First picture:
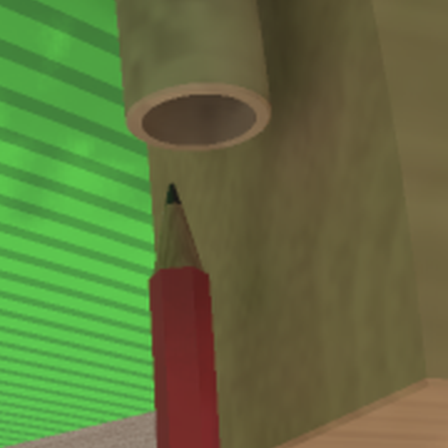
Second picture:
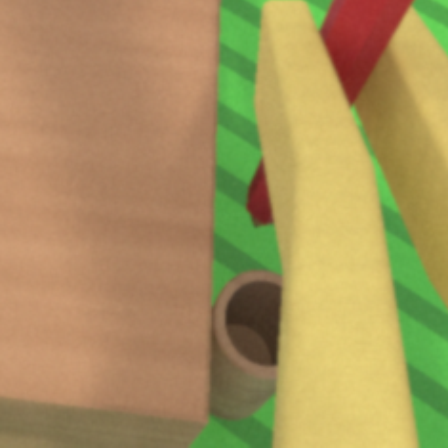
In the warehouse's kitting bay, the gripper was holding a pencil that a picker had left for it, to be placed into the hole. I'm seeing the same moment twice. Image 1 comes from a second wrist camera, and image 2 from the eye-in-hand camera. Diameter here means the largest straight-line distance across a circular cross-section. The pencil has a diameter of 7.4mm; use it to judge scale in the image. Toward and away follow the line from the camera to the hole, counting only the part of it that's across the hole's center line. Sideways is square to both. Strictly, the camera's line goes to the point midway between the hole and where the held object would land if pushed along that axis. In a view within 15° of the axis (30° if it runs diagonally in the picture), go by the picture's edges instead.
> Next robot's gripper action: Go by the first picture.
Move the pencil 3.9 mm to the right and 14.4 mm toward the viewer. Then slide it straight in.
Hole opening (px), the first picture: (199, 121)
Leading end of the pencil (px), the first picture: (171, 184)
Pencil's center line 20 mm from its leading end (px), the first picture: (182, 341)
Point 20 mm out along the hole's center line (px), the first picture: (214, 291)
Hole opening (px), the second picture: (264, 322)
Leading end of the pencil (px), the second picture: (255, 225)
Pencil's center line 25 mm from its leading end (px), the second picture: (281, 174)
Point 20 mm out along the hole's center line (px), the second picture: (287, 291)
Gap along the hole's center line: 1.2 mm
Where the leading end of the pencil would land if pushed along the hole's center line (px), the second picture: (254, 227)
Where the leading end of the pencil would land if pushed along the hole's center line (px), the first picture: (170, 175)
